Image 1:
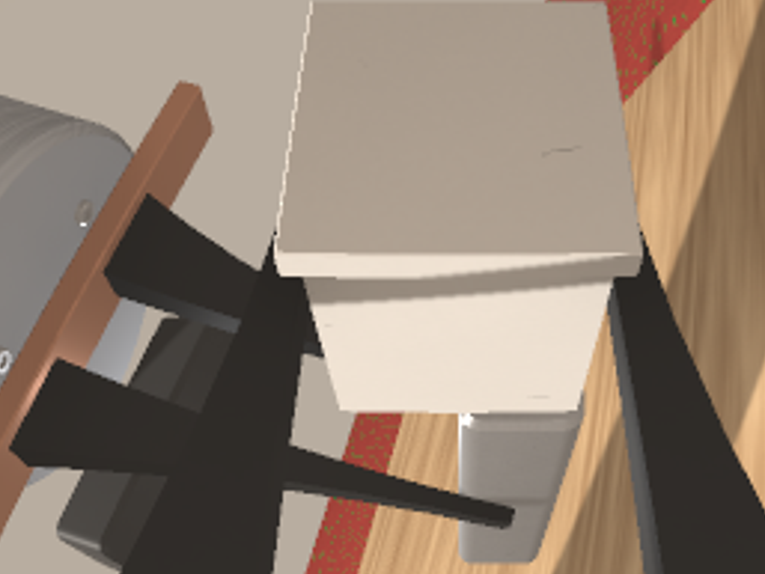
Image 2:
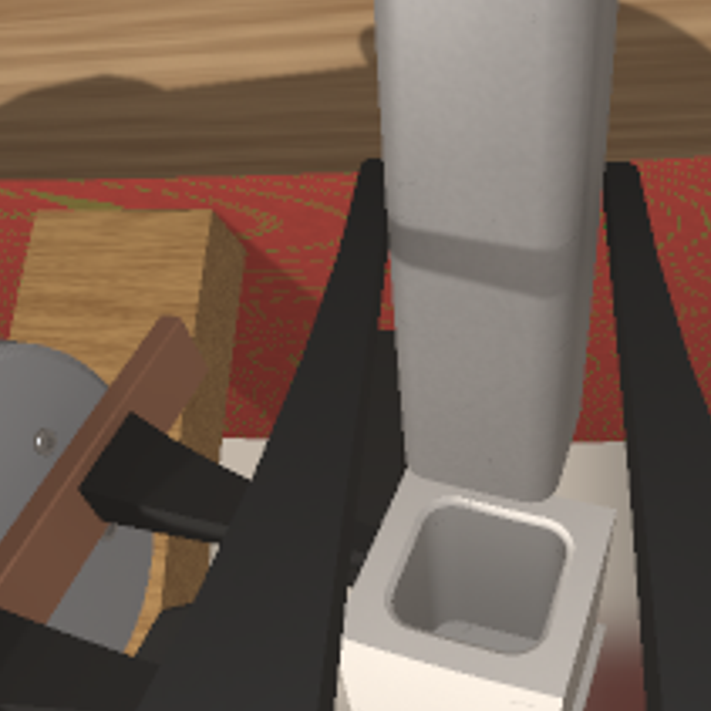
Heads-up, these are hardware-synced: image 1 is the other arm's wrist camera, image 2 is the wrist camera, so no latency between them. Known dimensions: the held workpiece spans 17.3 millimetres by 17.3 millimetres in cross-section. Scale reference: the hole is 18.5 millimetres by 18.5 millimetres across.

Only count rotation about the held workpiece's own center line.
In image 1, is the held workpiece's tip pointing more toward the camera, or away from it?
Toward
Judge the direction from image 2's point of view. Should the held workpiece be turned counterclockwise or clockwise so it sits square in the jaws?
Counterclockwise
